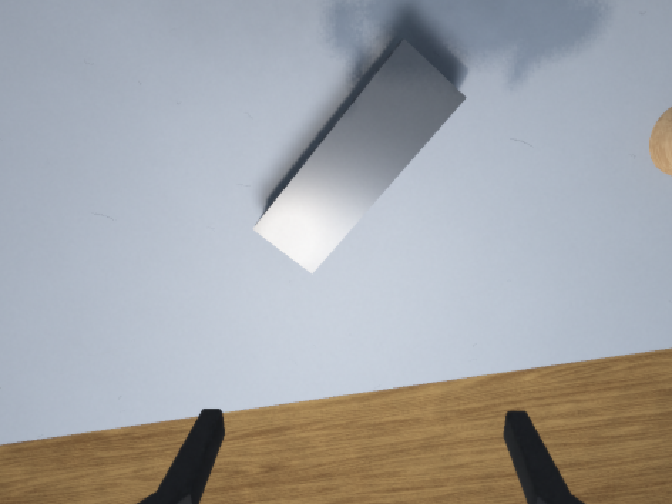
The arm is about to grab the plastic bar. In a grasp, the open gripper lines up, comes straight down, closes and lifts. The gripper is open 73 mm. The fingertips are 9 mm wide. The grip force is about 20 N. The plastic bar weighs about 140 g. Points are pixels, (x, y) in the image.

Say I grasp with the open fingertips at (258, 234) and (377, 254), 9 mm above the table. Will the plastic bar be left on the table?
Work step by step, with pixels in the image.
Way in: clear.
The fingers overlap it by 21 mm from their tips.
They meet a corner or a slope.
That's too steep for friction to hold.
Answer: Yes.
